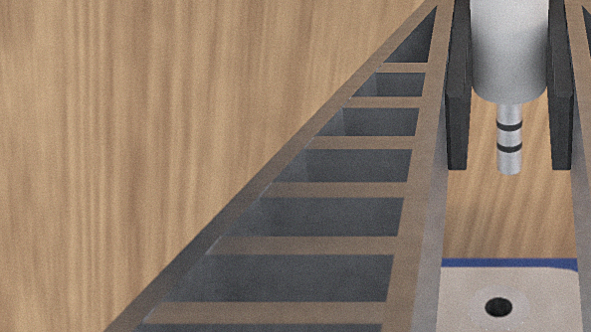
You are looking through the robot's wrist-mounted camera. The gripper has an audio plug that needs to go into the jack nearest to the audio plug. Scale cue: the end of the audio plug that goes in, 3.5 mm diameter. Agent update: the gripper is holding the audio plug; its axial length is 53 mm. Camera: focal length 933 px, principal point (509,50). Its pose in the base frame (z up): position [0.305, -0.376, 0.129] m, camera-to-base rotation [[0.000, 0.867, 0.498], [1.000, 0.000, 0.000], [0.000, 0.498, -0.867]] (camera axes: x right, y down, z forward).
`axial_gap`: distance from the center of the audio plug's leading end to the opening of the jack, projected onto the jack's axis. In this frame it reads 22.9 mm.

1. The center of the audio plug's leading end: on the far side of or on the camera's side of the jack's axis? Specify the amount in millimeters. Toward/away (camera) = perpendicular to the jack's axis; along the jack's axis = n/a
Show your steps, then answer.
Leading end at (509,169), jack at (498,307)
Gap along the axis ≈ 22.9 mm
Pushed straight in, it lands at (509,291)
Its miss has a component of 15.5 px away from the camera
Scale that way ≈ 4.88 px/mm
Offset = 15.5 / 4.88 = 3.2 mm
=> far side, 3.2 mm
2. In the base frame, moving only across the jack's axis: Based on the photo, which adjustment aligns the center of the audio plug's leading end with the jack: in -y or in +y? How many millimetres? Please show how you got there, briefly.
Move right ≈ -1.6 mm, along [0.00, 1.00, -0.01]
Move away from the camera ≈ -3.2 mm, along [0.00, -0.01, -1.00]
y: -1.6 × 1.0 + -3.2 × -0.01 = -1.6 mm
=> -y, 1.6 mm
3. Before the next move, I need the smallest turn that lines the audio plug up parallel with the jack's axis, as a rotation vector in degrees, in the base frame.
[0, 0, 0]
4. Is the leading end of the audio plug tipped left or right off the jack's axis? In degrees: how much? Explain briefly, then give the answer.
Leading end at (509,169)
20 mm back along its center line: (509,44)
If it were straight, that would be at (509,44)
The difference has a component of 0.0 px left
At about 7.83 px/mm, that's 0.0 / 7.83 = 0.0 mm
Its back end leans asin(0.0 / 20) = 0° that way
=> 0 degrees
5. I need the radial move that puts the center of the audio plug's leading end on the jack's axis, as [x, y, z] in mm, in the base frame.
[0.0, -1.6, 3.2]
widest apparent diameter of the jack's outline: 28 px
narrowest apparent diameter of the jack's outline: 21 px
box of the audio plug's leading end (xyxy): [500, 164, 518, 175]
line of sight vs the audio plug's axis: 53 degrees
